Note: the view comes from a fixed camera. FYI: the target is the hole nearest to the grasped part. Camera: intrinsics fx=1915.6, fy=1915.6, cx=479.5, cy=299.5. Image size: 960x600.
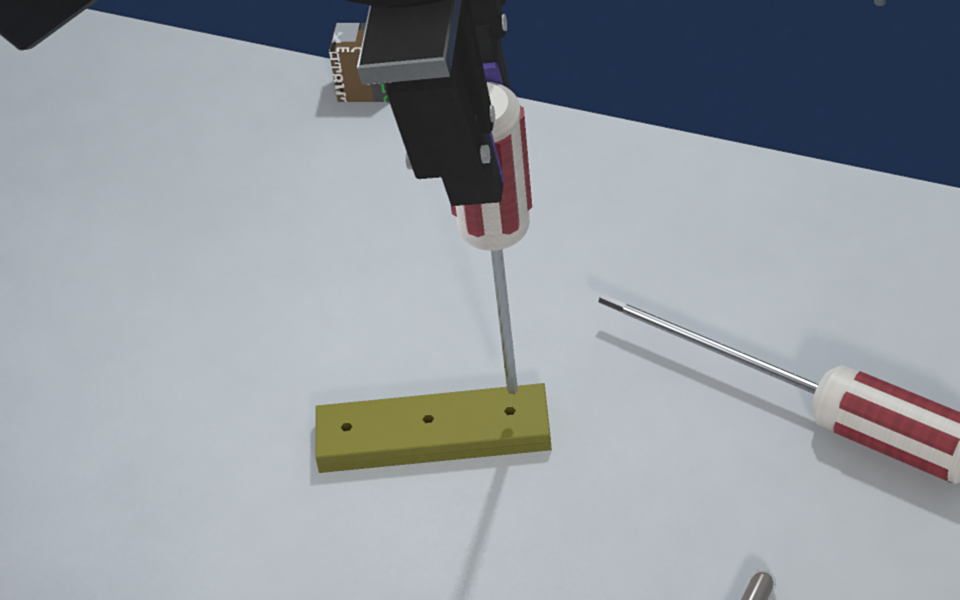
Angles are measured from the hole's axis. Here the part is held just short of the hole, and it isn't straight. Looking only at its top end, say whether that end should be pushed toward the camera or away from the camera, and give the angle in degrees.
Away from the camera, 7°
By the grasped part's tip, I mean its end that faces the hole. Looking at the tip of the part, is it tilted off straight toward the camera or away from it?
Away
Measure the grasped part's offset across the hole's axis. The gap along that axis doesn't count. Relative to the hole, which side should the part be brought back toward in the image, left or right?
Left
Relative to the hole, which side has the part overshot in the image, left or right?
Right
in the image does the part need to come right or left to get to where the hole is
left
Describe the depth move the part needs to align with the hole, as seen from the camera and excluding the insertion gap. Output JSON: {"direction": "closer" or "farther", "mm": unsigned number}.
{"direction": "farther", "mm": 1.5}
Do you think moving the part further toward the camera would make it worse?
Yes
